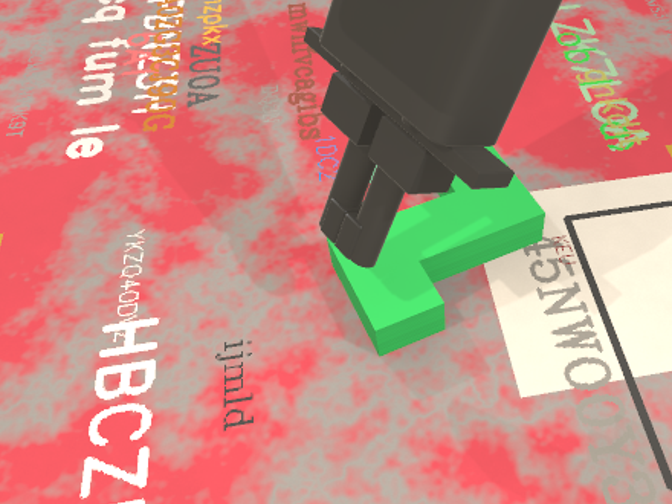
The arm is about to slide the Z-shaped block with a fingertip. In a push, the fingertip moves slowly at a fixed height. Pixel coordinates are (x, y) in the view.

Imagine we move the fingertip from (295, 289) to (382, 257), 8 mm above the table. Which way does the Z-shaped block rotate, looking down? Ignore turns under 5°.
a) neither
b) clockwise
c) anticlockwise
a
